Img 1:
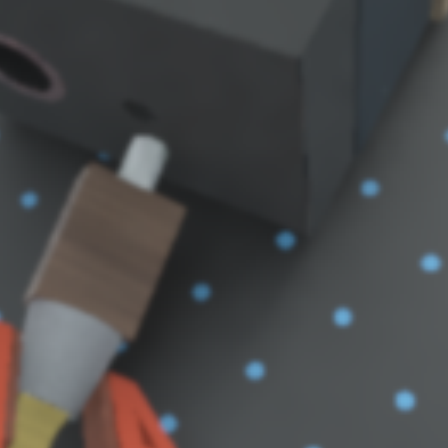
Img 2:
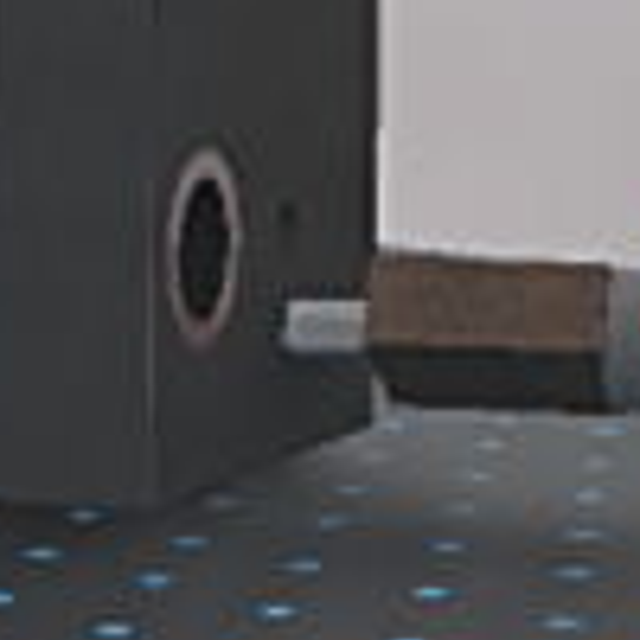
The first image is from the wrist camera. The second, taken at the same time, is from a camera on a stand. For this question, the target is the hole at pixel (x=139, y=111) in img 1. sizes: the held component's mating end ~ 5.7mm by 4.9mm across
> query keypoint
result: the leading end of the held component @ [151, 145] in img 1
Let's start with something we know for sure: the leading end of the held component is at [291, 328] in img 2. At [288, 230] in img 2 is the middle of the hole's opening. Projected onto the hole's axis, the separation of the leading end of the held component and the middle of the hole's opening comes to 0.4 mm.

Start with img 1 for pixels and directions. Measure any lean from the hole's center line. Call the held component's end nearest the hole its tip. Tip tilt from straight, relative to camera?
3° away from the camera.

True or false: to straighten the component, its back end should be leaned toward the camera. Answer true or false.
false

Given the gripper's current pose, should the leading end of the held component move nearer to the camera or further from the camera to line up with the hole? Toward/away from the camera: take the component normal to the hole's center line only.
nearer

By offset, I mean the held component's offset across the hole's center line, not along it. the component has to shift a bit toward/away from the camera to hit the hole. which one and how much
toward, 8.4 mm

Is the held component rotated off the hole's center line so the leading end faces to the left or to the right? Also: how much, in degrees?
left, 6°

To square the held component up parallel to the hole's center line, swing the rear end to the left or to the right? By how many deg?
left, 6°

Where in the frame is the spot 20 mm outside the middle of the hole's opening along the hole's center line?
[74, 224]

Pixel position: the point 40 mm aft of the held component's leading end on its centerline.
[52, 377]

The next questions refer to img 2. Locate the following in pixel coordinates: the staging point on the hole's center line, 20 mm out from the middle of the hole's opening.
[492, 239]

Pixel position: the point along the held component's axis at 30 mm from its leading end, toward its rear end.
[608, 340]

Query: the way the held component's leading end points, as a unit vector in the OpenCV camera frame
[-0.95, -0.04, 0.30]

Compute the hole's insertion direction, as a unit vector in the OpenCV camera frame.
[-0.91, -0.06, 0.41]

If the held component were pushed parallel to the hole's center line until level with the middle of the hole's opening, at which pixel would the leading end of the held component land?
[288, 328]

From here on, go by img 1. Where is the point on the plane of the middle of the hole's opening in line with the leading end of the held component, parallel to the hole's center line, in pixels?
[152, 143]

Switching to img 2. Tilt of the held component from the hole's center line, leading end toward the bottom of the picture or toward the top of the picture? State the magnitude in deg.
down, 1°
